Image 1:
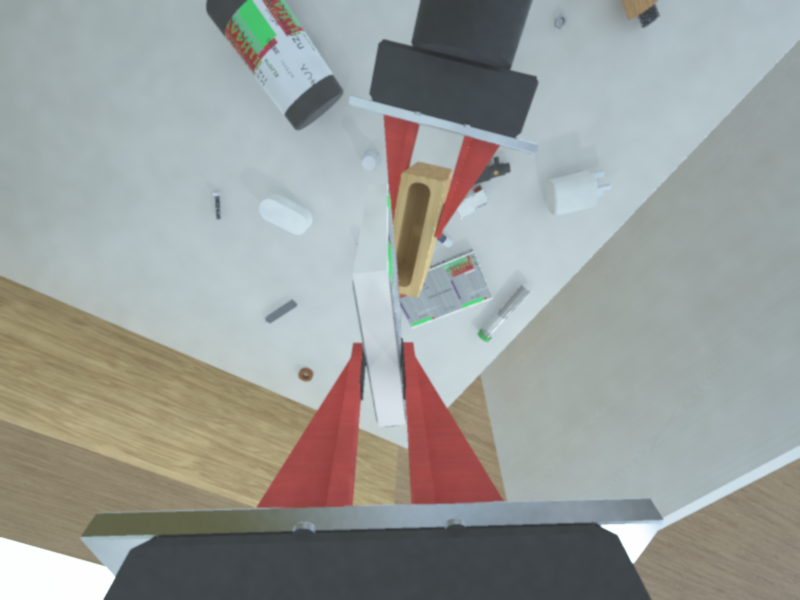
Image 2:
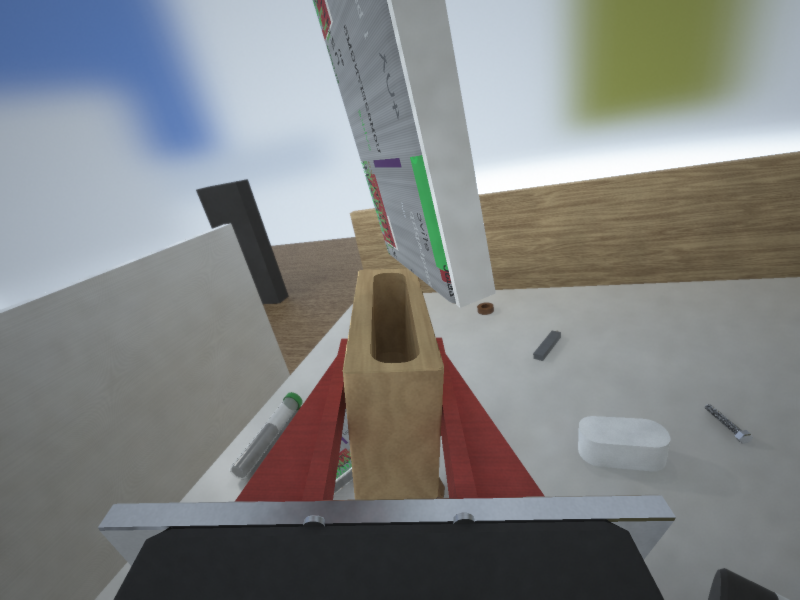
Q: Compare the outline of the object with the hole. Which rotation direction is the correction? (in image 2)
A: Clockwise

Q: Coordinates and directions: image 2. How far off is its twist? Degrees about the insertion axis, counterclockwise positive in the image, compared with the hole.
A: +15

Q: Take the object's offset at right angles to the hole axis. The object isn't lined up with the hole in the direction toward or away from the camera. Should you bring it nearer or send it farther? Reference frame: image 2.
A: Nearer

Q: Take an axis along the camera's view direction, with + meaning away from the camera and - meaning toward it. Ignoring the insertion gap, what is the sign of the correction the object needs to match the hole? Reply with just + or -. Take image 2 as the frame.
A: -

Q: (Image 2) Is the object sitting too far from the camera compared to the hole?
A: Yes

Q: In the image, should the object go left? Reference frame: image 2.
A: Yes

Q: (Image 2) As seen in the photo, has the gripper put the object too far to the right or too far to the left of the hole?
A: It has put it too far to the right.

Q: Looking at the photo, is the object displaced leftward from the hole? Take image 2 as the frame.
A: No

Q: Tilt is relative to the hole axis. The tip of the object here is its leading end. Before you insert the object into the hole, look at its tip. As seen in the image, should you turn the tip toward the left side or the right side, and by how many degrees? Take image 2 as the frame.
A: The left side, 15 degrees

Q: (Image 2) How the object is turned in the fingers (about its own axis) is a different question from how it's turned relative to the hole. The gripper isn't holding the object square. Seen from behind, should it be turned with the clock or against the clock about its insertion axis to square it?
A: It should be turned with the clock.

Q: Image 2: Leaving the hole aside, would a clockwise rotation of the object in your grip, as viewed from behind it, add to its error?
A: No

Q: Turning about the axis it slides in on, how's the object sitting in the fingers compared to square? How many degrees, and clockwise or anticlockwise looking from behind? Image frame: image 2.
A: 5 degrees anticlockwise
